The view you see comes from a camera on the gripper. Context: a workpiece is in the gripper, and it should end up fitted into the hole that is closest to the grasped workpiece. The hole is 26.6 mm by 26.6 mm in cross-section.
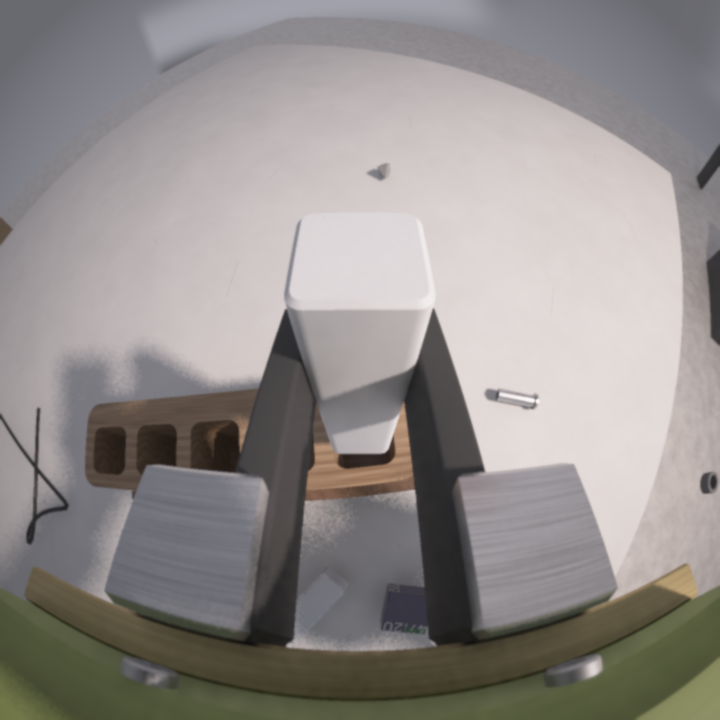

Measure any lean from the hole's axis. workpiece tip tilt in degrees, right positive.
-2

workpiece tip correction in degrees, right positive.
2

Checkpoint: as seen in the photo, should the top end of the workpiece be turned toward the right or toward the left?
left

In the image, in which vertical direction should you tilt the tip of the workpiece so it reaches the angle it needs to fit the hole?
Up

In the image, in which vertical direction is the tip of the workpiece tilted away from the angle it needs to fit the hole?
Down

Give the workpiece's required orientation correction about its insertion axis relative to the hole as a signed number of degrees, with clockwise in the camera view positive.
-6°
